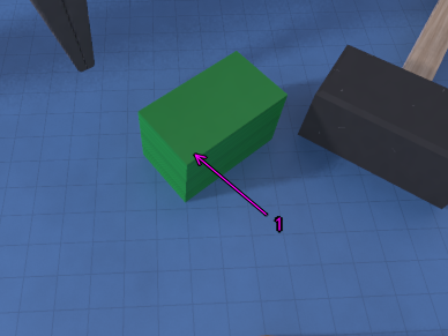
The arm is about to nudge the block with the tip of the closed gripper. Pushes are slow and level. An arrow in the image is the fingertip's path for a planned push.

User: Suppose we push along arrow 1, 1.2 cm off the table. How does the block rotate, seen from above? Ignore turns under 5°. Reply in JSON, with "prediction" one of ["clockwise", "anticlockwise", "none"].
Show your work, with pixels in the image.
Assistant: The push goes from (266, 214) to (195, 155).
In the image, it goes mostly left.
The center of mass is at (210, 126). Projected to the push's height, it's at (209, 138).
The push's line passes below the center of mass.
Pushing left, below the center of mass, turns it clockwise.
Answer: {"prediction": "clockwise"}
